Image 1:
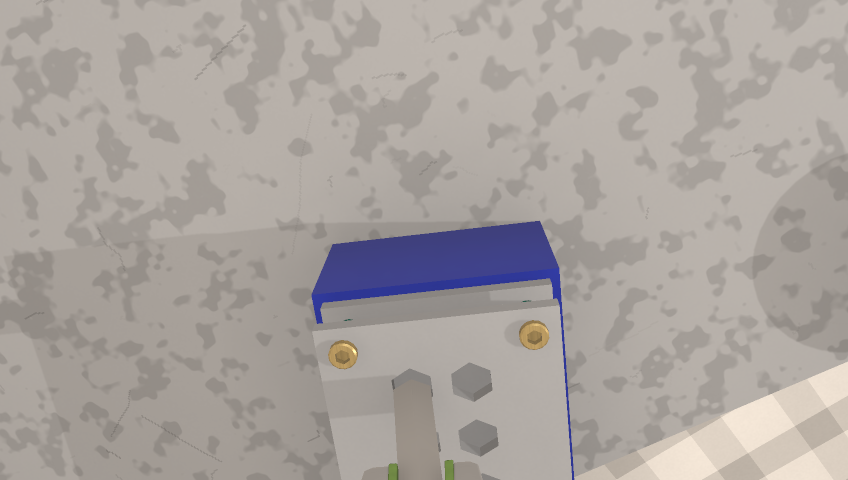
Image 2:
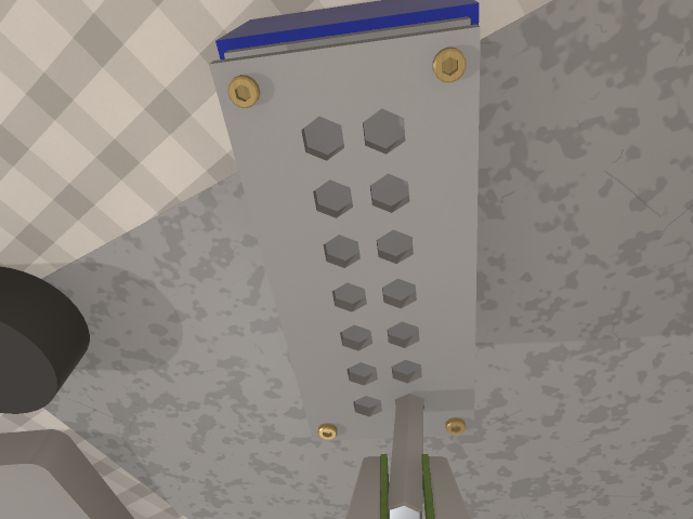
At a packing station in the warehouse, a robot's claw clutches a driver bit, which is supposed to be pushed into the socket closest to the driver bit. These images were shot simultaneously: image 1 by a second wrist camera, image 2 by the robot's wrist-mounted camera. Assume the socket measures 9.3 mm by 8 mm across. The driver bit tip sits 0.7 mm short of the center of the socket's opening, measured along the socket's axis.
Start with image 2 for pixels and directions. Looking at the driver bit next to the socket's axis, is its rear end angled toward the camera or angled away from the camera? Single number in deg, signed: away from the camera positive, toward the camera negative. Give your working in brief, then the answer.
Tip at x=410, y=404
30 mm back along its center line: x=405, y=495
If it were straight, that would be at x=417, y=507
The difference has a component of 10.7 px toward the camera
At about 2.41 px/mm, that's 10.7 / 2.41 = 4.4 mm
Its rear end leans asin(4.4 / 30) = 8° that way, so its tip points away from the camera
So: -8
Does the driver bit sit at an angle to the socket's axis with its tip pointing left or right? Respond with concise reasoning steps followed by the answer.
Tip at x=410, y=404
30 mm back along its center line: x=405, y=495
If it were straight, that would be at x=417, y=507
The difference has a component of 10.8 px left
At about 4.35 px/mm, that's 10.8 / 4.35 = 2.5 mm
Its rear end leans asin(2.5 / 30) = 5° that way, so its tip points right
So: right
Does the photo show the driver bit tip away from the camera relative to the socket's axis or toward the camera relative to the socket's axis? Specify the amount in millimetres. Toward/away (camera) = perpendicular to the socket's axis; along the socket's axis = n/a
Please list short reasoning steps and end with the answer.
Image 2: tip at x=410, y=404, socket at x=409, y=404
Image 1: tip at x=412, y=394, socket at x=412, y=388
Let g be the gap along the axis, d the offset away from image 2's camera, and s the offset to the right in image 2
s ≈ 0.1 mm
In image 2 it looks -0.1 mm out along the axis: 0.77 g + 0.64 d = -0.1
In image 1 it looks 1.3 mm out along the axis: 0.52 g - 0.84 d + 0.16 s = 1.3
Solving: g = 0.8 mm, d = -1.1 mm
So: 1.1 mm toward
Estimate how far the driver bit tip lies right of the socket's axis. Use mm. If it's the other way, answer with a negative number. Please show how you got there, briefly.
Tip at x=410, y=404, socket at x=409, y=404
Gap along the axis ≈ 0.7 mm
Pushed straight in, it lands at x=410, y=402
Its miss has a component of 0.3 px right
Scale that way ≈ 3.5 px/mm
Offset = 0.3 / 3.5 = 0.1 mm
So: +0.1
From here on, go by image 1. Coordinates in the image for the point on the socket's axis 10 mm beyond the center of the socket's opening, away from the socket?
x=410, y=415
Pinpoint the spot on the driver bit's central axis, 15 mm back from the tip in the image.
x=417, y=446
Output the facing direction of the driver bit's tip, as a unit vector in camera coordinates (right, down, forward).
[-0.08, -0.46, 0.89]
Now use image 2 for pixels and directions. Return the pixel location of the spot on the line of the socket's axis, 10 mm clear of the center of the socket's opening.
x=412, y=434
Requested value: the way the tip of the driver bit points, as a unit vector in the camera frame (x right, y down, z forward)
[0.15, -0.43, 0.89]
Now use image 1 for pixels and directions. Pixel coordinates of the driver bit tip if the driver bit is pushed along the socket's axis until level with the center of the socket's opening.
x=412, y=392
